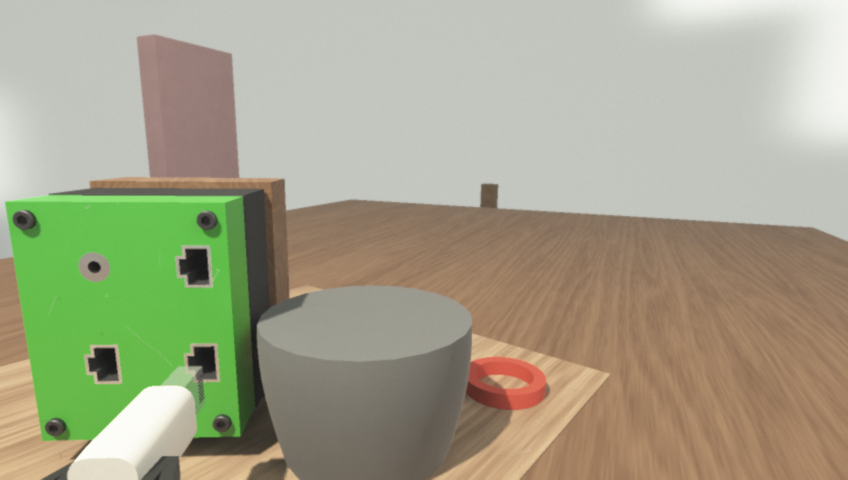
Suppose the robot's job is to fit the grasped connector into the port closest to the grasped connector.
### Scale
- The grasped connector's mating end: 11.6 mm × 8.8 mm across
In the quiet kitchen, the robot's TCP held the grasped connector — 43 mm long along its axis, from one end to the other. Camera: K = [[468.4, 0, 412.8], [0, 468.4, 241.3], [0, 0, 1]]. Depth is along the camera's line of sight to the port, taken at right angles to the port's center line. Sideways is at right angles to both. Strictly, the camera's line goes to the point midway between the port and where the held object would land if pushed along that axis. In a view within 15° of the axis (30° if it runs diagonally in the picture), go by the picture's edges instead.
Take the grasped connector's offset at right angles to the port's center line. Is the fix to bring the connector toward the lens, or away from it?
Away from the lens, 5.0 mm.
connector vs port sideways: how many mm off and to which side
1.2 mm, right
